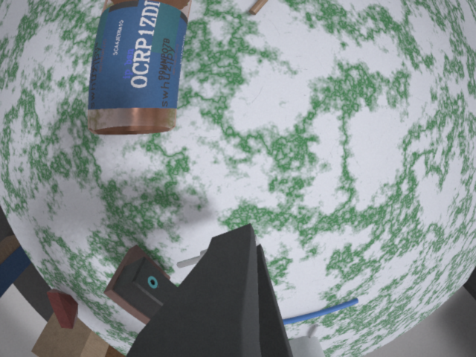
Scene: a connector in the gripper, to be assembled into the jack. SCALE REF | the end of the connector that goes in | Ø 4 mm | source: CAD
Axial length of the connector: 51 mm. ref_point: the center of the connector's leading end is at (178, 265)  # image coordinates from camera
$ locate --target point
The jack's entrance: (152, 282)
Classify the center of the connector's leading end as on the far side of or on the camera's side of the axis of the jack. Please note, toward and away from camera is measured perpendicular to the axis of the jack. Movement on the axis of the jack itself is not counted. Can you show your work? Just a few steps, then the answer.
Tip at (178, 265), jack at (152, 282)
Gap along the axis ≈ 29.8 mm
Pushed straight in, it lands at (147, 278)
Its miss has a component of 3.7 px towards the camera
Scale that way ≈ 0.97 px/mm
Offset = 3.7 / 0.97 = 3.8 mm
=> camera's side
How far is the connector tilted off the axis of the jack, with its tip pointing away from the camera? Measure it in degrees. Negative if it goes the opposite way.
-4
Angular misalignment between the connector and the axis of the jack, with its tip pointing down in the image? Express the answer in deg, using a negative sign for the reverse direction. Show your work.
Tip at (178, 265)
50 mm back along its center line: (256, 239)
If it were straight, that would be at (250, 229)
The difference has a component of 12.3 px down in the image
At about 1.88 px/mm, that's 12.3 / 1.88 = 6.5 mm
Its back end leans asin(6.5 / 50) = 7° that way, so its tip points up in the image
=> -7
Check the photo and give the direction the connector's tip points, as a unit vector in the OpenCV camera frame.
[-0.91, 0.39, 0.11]
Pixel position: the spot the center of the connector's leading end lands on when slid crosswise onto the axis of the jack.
(183, 269)
